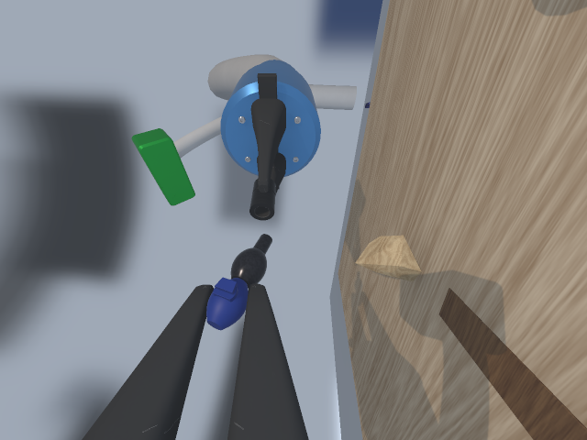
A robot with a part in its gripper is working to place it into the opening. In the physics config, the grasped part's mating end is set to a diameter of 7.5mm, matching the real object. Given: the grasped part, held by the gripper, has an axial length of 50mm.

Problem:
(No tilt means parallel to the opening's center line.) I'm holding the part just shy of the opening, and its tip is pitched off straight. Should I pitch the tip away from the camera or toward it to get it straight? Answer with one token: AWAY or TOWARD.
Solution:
TOWARD
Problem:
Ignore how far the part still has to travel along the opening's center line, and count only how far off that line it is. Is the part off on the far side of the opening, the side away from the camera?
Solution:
Yes
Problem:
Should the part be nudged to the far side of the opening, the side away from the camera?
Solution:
No
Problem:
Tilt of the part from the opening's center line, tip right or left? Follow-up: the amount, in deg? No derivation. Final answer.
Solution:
right, 21°
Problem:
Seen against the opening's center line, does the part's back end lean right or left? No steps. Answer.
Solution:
left
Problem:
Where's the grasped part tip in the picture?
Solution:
(266, 238)
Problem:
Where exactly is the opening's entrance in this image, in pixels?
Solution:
(262, 212)
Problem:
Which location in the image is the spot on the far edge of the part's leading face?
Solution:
(266, 242)
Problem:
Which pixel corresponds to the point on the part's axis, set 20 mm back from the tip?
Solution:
(250, 266)
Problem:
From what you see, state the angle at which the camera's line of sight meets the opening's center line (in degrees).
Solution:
47°
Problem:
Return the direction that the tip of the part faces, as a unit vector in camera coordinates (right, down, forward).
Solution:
[0.34, -0.61, 0.71]
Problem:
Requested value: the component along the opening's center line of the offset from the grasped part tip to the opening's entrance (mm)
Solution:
10.2 mm
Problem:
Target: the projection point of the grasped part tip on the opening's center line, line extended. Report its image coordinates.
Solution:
(260, 226)
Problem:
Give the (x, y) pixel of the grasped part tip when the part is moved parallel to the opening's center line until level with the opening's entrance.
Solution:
(267, 224)
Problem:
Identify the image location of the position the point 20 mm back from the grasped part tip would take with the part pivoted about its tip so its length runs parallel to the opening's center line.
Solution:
(264, 271)
